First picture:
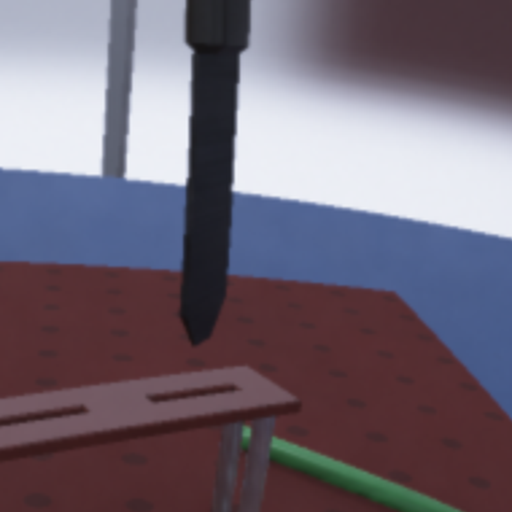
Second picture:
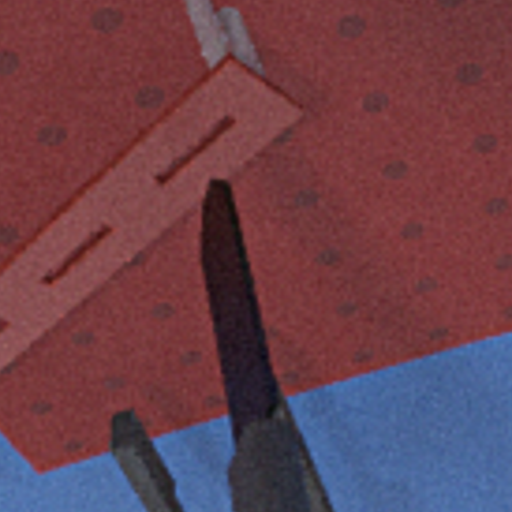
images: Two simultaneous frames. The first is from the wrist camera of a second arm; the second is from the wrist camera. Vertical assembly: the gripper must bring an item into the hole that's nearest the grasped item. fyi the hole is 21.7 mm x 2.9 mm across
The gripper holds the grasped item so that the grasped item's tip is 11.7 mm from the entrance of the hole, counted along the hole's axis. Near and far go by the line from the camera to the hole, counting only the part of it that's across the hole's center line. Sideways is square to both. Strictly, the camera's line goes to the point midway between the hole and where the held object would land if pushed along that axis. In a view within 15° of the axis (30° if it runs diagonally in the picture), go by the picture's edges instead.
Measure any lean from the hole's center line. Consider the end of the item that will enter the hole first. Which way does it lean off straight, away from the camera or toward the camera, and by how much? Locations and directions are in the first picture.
Toward the camera, 1.8°
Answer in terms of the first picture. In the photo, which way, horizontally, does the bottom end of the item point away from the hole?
Right
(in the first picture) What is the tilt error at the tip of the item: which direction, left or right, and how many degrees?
Right, 2.4°
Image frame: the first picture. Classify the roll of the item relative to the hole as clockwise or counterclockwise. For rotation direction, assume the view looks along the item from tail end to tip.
counterclockwise
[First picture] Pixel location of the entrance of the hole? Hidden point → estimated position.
(194, 392)
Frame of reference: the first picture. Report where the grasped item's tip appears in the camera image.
(201, 341)
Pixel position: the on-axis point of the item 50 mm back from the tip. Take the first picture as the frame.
(215, 101)
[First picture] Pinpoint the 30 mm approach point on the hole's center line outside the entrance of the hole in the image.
(209, 257)
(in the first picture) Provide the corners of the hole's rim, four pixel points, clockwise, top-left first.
(147, 396), (232, 384), (239, 389), (154, 401)
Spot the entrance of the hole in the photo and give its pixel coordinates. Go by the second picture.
(195, 152)
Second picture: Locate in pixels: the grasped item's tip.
(207, 192)
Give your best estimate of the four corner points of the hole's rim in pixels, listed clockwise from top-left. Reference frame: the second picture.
(153, 180), (227, 116), (237, 123), (164, 186)
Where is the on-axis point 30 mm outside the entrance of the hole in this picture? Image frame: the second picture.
(226, 259)
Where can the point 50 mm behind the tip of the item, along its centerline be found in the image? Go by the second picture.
(250, 394)
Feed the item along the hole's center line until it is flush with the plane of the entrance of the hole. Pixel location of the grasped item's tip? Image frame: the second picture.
(196, 152)
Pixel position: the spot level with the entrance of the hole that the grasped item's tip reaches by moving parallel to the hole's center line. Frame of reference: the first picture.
(195, 393)
